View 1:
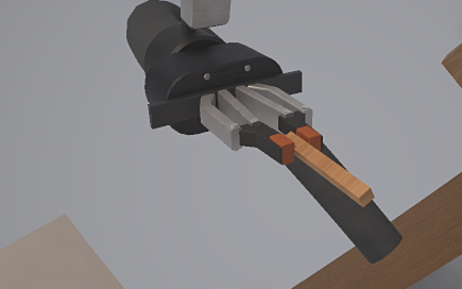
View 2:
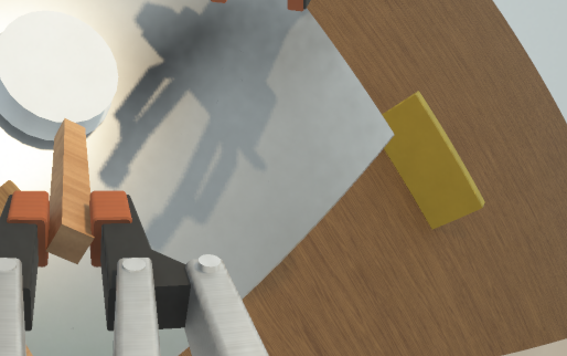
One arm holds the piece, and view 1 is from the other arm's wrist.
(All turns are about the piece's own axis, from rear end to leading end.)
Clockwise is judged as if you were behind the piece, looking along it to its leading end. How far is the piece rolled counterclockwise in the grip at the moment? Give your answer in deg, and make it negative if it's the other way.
-27
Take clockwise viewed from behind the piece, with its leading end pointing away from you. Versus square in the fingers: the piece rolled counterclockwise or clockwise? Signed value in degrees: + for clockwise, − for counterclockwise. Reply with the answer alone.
27
